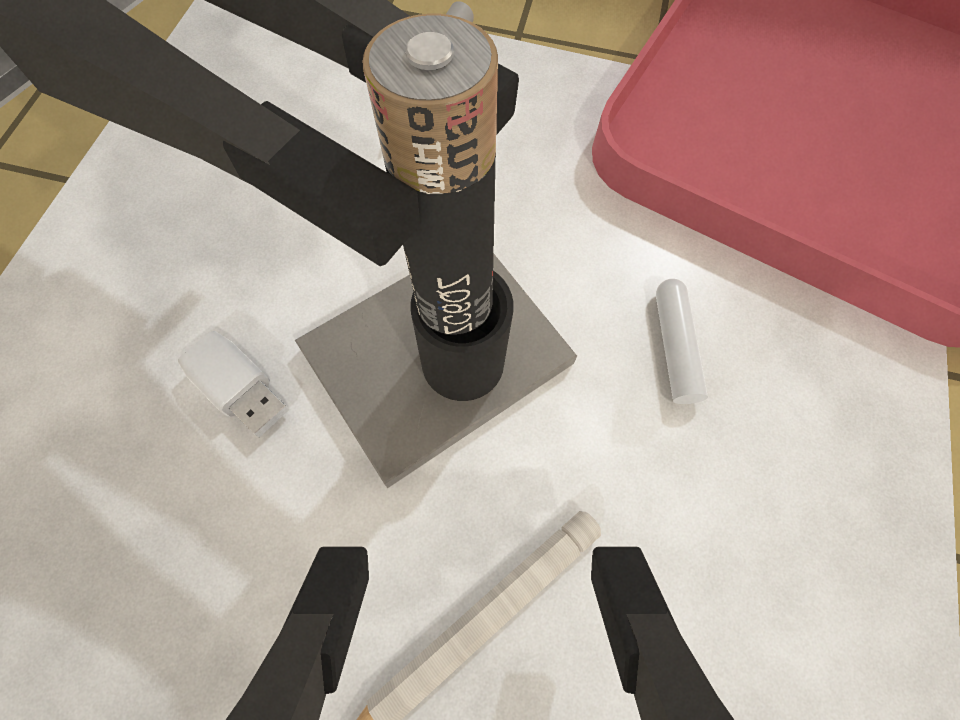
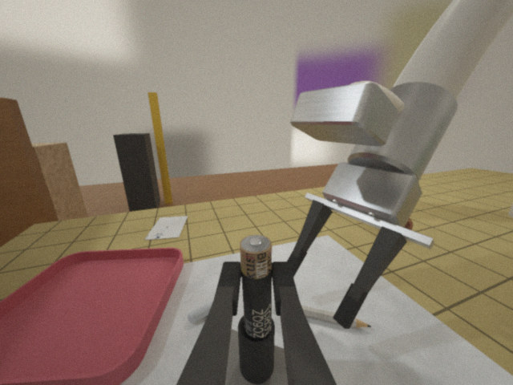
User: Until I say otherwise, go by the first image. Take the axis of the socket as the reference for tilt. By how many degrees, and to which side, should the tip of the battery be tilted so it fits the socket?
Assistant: 2° to the left
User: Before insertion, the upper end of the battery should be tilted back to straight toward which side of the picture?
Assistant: Right
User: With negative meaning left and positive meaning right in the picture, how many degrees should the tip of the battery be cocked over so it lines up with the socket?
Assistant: -2°
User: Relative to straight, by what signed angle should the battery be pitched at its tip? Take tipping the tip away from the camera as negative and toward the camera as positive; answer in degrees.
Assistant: -2°
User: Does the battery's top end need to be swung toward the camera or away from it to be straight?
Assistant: The top end needs to be swung toward the camera.
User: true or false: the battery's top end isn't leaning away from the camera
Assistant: false
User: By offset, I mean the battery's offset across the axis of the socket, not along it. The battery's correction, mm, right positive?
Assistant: 1.8 mm
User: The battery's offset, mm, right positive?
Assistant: -1.8 mm
